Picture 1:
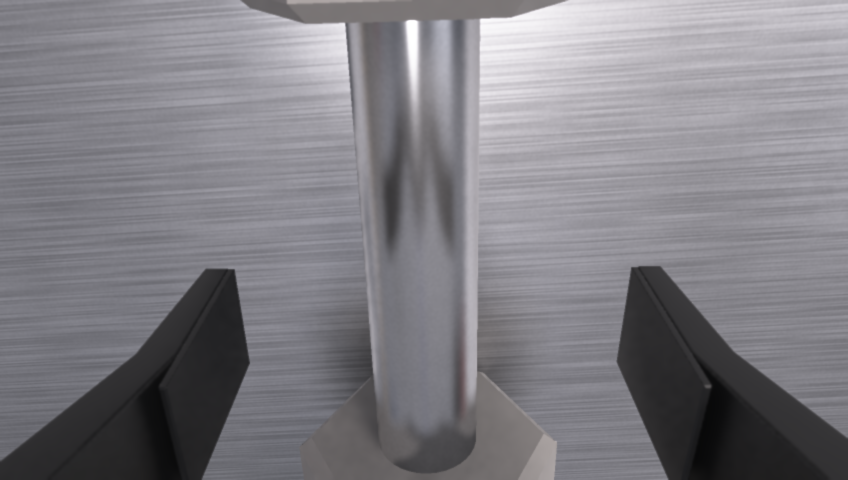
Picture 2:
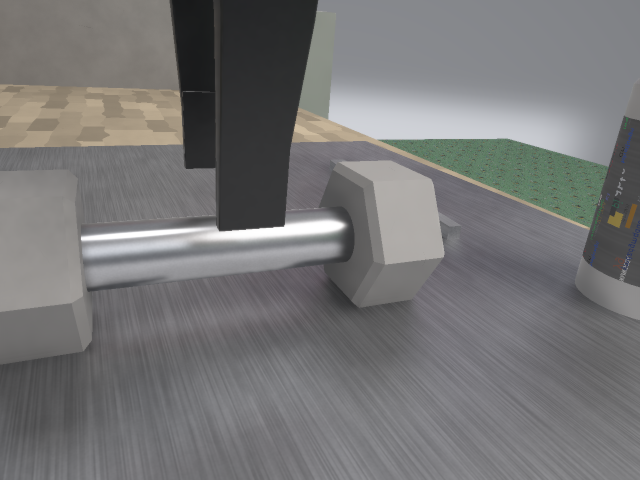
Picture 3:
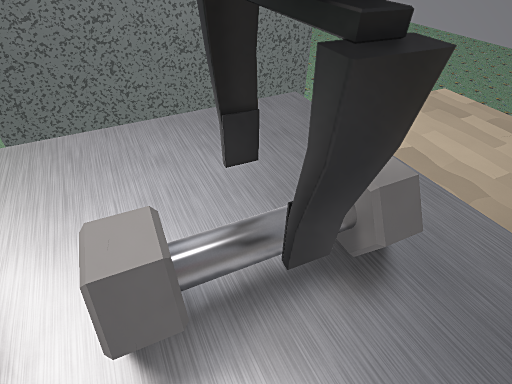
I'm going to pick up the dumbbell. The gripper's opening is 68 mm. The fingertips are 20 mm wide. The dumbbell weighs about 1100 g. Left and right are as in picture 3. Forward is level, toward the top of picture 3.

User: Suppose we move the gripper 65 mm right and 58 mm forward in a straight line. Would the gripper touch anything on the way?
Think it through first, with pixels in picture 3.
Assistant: Path of the gripper's tip: (267, 201) to (365, 142)
Height above the table: 50 mm to 50 mm
After 46 mm, a finger hits the dumbbell at (380, 198).
Answer: Yes
